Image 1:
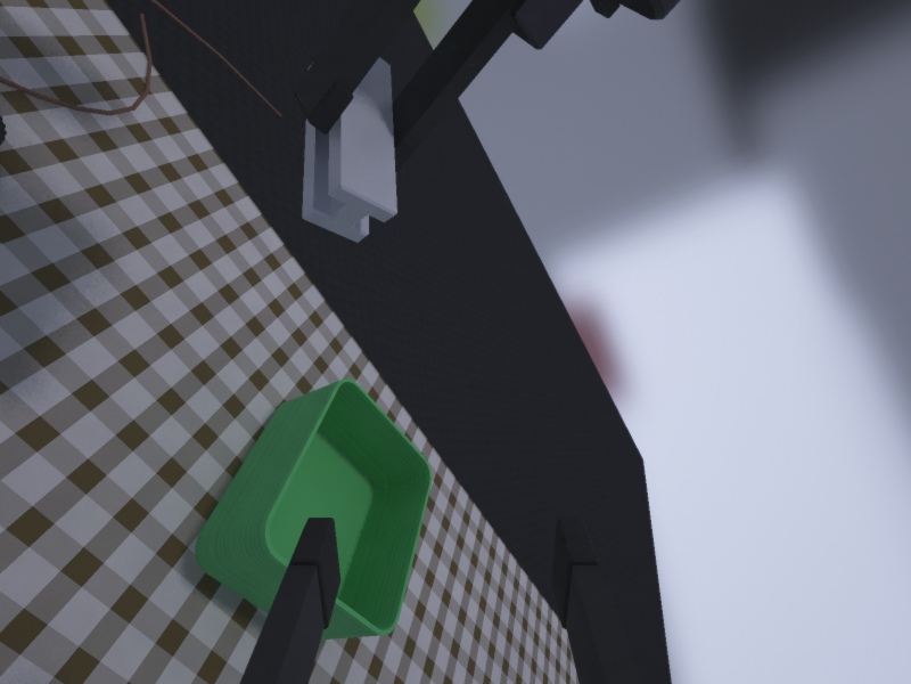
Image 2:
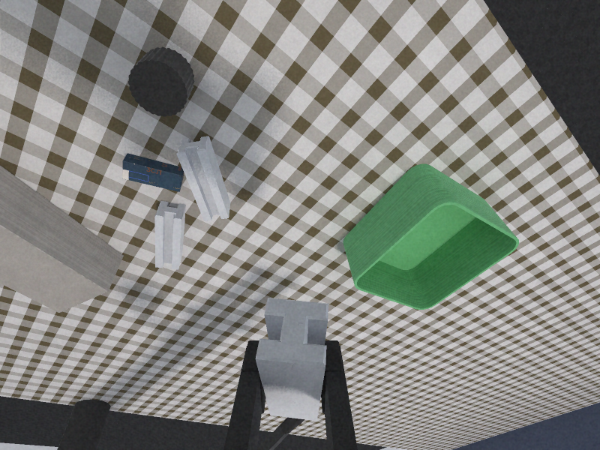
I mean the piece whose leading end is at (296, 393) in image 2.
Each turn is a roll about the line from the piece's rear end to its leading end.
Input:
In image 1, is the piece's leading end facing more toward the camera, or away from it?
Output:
Toward
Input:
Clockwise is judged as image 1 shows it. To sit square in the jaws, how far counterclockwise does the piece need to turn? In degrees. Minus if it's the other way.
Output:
-6.1
